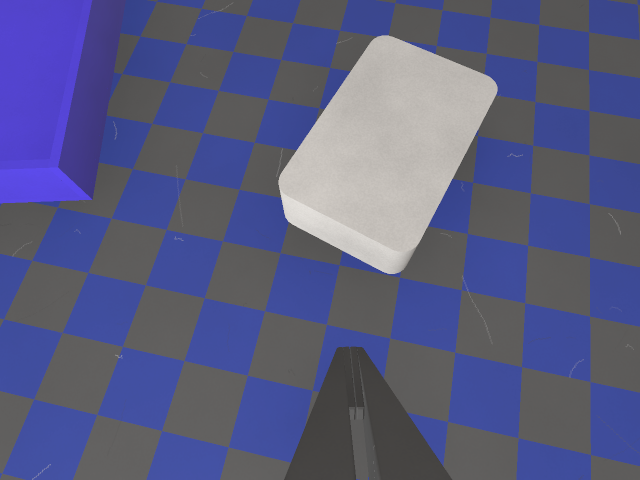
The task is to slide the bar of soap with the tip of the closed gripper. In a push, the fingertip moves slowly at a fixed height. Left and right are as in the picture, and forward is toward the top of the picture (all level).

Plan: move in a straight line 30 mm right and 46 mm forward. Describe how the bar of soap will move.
It slides, and turns counterclockwise by about 10° (seen from above).

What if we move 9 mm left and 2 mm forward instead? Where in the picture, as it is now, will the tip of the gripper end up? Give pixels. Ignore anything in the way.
(325, 347)

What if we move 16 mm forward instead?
(347, 309)
